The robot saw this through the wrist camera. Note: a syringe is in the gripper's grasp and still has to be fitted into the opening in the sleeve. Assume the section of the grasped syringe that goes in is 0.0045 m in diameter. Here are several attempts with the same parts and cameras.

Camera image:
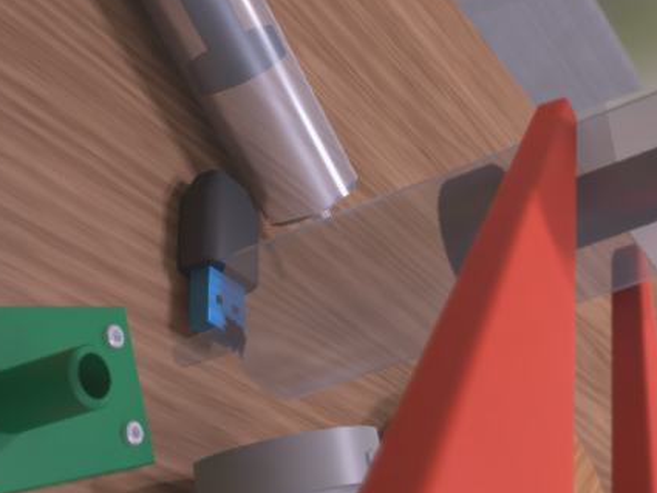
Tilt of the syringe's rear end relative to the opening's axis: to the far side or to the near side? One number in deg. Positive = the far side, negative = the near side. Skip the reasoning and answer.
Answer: -2

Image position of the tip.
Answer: (180, 355)

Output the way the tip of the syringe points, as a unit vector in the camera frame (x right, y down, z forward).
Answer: [-0.91, 0.33, 0.27]

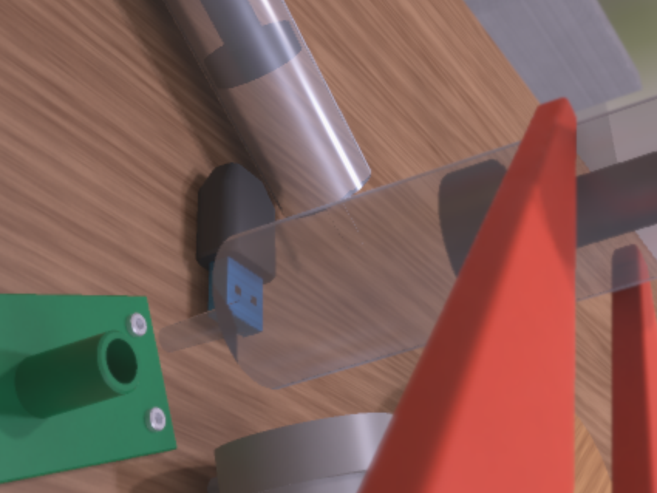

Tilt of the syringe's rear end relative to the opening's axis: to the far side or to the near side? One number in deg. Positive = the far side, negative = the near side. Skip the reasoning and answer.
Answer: 0

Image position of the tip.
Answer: (166, 339)

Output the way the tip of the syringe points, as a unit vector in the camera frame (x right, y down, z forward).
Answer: [-0.93, 0.29, 0.24]

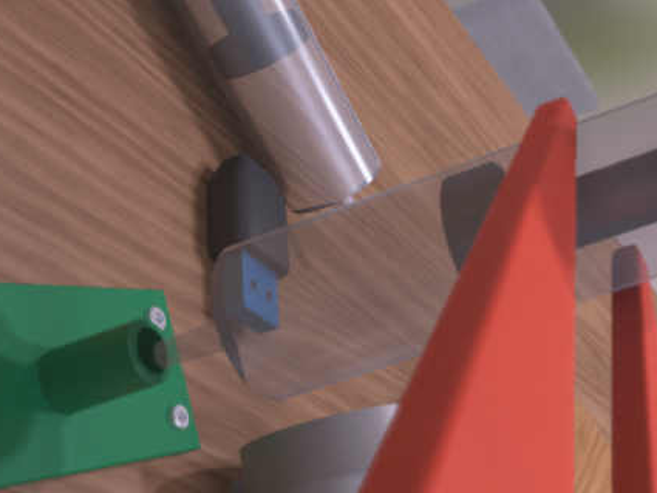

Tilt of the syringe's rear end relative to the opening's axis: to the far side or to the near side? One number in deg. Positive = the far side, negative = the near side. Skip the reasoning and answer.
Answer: 0

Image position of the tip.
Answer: (161, 355)

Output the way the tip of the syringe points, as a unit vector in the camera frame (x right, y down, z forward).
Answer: [-0.93, 0.32, 0.20]

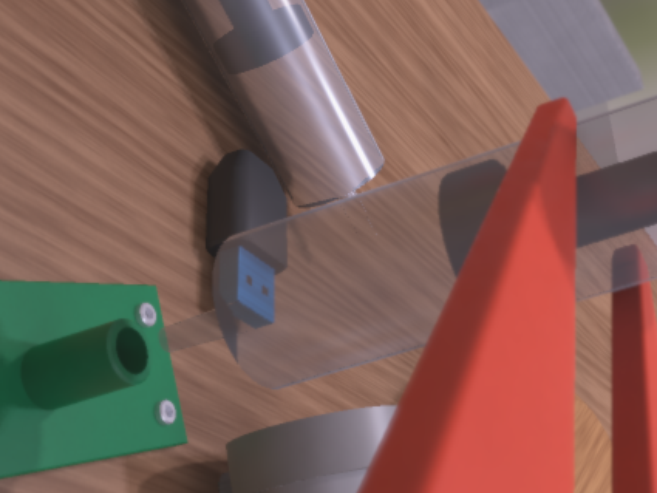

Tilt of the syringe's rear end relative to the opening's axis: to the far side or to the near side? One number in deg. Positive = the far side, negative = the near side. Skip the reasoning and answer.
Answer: 0

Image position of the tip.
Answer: (166, 339)

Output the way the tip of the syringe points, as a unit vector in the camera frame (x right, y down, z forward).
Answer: [-0.93, 0.29, 0.24]

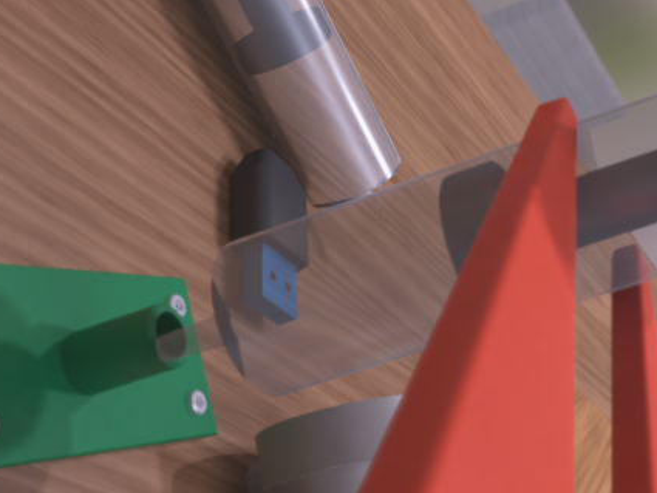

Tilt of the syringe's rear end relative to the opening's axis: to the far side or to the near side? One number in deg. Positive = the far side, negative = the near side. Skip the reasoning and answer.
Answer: 0

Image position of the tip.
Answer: (163, 349)

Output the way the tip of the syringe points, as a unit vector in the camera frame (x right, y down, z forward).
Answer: [-0.93, 0.31, 0.21]

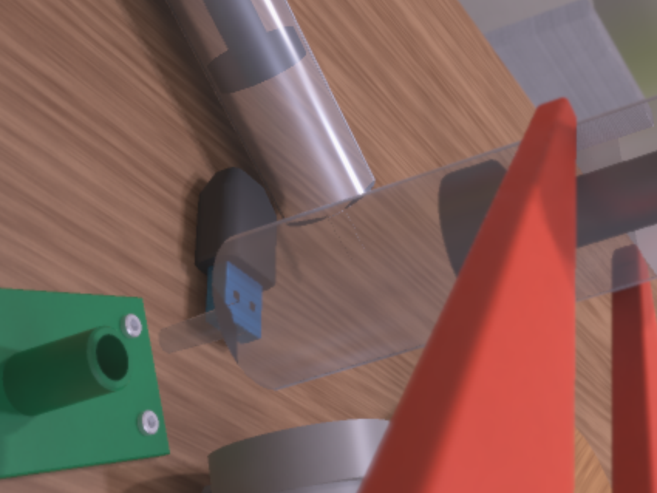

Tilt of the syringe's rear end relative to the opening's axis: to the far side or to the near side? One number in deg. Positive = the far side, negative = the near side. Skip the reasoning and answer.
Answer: 0

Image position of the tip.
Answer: (166, 340)

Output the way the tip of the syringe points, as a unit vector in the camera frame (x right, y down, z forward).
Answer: [-0.93, 0.29, 0.24]

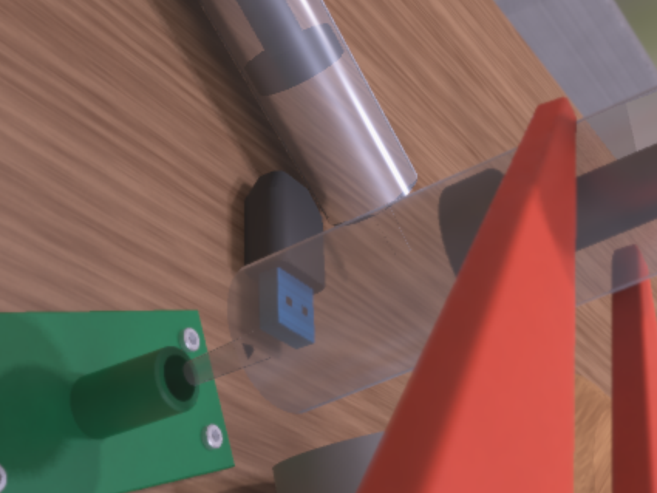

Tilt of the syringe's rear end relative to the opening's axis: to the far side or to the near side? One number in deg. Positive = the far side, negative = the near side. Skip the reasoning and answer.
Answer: -2

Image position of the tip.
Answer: (192, 373)

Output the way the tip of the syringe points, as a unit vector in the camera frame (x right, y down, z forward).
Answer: [-0.88, 0.37, 0.28]
